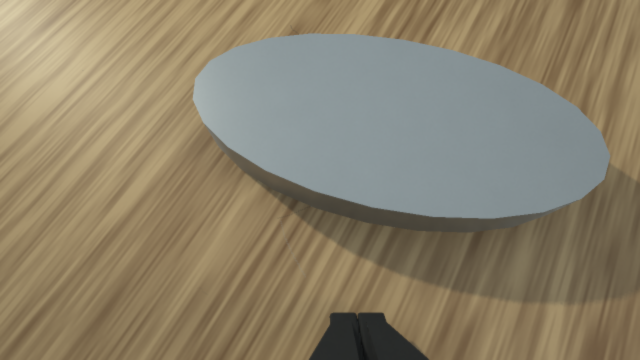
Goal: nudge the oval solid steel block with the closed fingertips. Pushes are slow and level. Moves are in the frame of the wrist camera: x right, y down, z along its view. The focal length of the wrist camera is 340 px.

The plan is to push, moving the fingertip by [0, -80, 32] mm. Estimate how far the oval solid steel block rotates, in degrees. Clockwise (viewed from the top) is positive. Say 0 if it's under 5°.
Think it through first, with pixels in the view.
The push goes from [356, 322] to [347, 108].
In the view, it goes mostly up.
The center of mass is at [385, 128]. Projected to the push's height, it's at [383, 134].
The push's line passes left of the center of mass.
Pushing up, left of the center of mass, turns it clockwise.
Answer: 18
